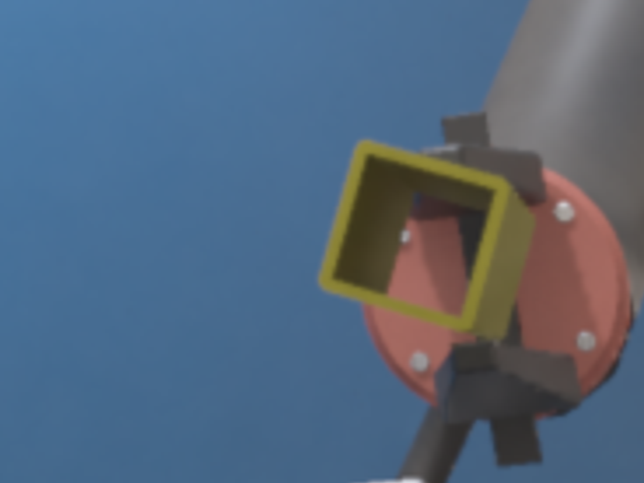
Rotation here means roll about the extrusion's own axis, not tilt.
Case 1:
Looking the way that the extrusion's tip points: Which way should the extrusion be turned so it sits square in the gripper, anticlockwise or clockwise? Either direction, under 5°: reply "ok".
Clockwise
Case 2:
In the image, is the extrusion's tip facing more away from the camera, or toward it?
Toward
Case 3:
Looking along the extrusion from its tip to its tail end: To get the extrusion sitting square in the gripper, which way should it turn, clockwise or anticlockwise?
Anticlockwise
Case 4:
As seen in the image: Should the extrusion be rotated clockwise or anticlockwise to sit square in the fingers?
Anticlockwise
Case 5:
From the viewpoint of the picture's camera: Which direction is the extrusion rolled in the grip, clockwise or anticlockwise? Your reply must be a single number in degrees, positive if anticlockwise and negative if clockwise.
-24
